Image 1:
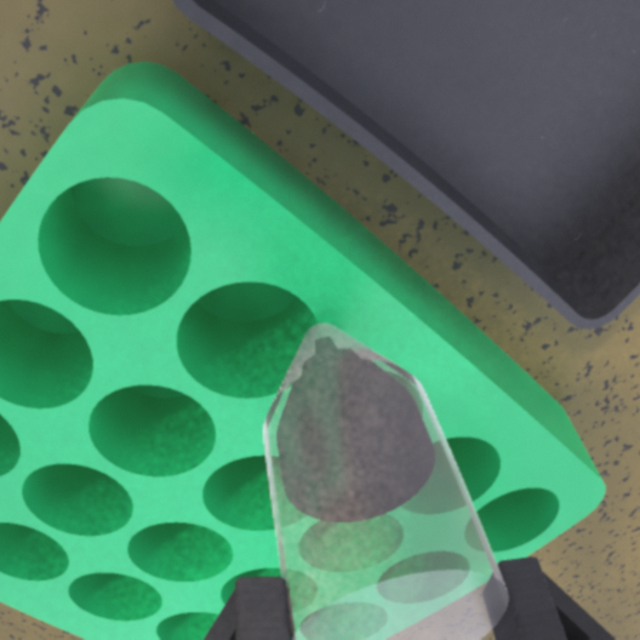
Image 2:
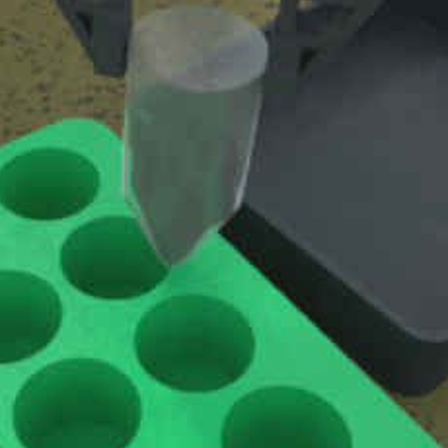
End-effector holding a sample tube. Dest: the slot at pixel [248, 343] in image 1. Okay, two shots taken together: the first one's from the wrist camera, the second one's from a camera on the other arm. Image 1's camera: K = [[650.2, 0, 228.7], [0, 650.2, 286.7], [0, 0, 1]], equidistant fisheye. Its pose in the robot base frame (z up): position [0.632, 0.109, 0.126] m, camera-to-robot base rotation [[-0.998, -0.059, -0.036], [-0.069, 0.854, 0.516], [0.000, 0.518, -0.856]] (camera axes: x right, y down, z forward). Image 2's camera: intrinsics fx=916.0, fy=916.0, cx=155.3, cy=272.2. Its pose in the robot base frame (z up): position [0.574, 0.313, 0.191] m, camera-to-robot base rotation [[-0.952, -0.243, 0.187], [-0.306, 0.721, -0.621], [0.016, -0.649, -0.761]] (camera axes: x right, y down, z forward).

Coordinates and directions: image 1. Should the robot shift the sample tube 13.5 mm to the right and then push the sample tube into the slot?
No. That move goes the wrong way. Swing the sample tube's rear end 3 degrees to the left, pivoting on its tip. Move the sample tube 13.5 mm to the left. Then guide it straight in.
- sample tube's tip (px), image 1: (322, 338)
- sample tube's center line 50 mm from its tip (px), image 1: (385, 568)
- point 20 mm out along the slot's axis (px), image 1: (251, 417)
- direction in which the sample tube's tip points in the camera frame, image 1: [-0.05, -0.52, 0.86]
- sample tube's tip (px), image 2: (173, 257)
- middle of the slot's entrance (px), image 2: (115, 256)
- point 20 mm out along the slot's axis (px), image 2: (114, 195)
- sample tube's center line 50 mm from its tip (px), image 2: (194, 87)
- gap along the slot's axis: 1.2 mm
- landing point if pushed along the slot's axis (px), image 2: (173, 260)
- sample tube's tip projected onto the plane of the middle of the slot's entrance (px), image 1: (321, 334)
